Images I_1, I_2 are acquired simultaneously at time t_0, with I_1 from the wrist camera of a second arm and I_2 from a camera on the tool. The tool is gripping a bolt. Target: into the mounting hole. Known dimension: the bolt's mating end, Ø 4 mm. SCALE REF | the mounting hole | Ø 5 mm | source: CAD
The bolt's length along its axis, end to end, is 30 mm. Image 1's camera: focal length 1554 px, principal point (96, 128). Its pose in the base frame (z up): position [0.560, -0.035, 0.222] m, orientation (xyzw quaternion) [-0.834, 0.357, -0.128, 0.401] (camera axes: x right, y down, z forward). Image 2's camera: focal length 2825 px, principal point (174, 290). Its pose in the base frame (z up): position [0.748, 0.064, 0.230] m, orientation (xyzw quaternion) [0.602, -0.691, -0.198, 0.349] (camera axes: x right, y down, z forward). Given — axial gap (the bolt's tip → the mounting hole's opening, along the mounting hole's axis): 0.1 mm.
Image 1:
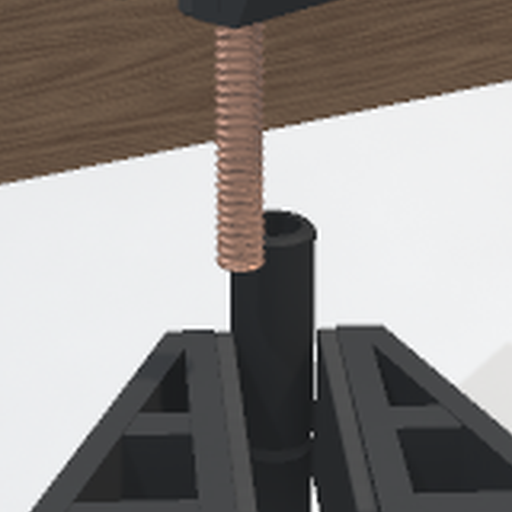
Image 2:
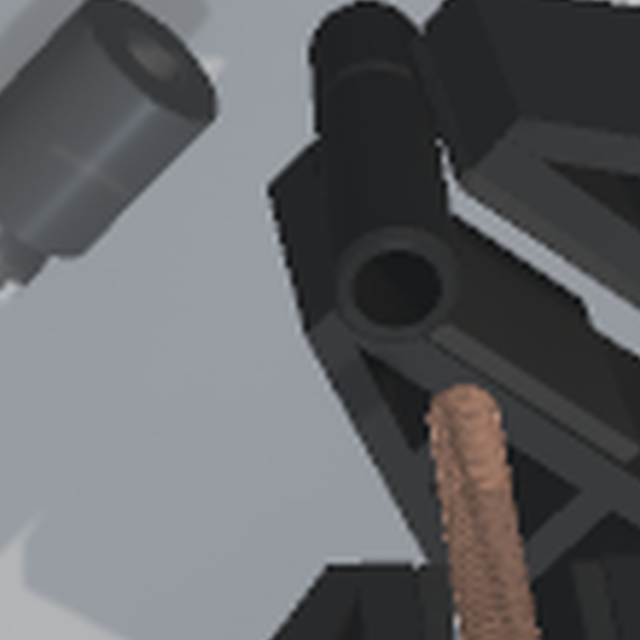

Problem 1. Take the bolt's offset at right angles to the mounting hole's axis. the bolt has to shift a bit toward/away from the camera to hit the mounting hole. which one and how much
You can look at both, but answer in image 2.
toward, 8.6 mm

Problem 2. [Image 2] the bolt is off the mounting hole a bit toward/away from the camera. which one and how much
away, 8.6 mm

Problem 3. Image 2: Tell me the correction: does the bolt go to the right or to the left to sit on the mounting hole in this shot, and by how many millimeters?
To the left, 2.7 millimeters
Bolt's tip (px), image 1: (239, 263)
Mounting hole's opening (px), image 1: (272, 224)
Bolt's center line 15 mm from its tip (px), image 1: (239, 90)
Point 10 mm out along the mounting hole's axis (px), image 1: (273, 116)
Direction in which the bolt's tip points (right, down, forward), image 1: [0.03, 0.94, 0.33]
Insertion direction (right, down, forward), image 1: [0.03, 0.94, 0.33]
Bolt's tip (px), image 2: (463, 412)
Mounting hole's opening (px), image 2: (396, 289)
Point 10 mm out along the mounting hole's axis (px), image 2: (409, 385)
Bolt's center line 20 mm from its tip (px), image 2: (496, 625)
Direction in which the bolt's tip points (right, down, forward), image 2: [0.00, -0.50, 0.86]
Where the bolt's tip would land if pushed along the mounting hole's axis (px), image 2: (462, 410)
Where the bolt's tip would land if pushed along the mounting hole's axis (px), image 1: (239, 265)

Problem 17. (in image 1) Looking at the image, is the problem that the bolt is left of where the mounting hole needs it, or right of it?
It's left of it.

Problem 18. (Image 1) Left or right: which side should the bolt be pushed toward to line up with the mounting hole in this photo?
right
